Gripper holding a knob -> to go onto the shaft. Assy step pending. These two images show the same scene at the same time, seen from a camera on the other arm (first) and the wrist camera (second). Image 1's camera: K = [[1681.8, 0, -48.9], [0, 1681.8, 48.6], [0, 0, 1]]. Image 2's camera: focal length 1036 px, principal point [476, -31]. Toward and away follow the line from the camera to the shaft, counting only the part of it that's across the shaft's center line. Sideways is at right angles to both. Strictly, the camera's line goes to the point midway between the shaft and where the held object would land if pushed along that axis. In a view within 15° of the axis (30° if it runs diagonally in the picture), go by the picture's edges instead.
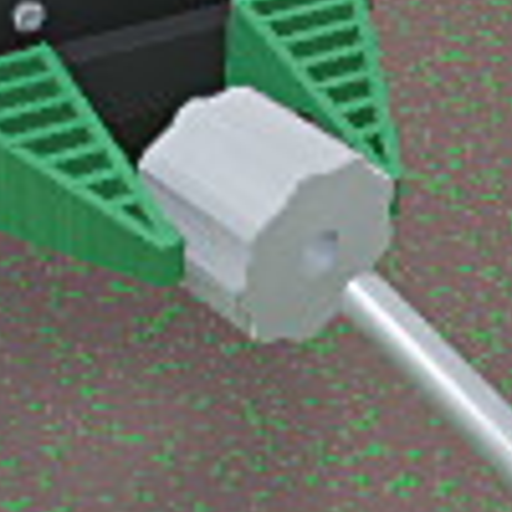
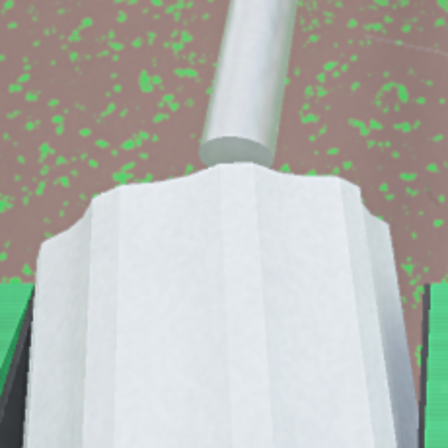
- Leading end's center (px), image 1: [320, 254]
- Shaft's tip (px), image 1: [360, 294]
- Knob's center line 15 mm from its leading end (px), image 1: [246, 204]
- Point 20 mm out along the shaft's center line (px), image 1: [281, 213]
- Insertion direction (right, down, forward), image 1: [0.38, 0.47, -0.80]
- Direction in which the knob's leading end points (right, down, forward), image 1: [0.56, 0.40, -0.73]
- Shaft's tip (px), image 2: [236, 156]
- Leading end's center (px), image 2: [220, 251]
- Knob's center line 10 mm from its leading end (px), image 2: [225, 361]
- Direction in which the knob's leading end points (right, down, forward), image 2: [-0.20, -0.74, 0.64]
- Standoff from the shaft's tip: 9.8 mm
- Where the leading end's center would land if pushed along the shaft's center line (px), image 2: [237, 157]
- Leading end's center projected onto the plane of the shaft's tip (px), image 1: [360, 295]
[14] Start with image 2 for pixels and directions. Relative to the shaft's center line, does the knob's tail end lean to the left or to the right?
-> Right
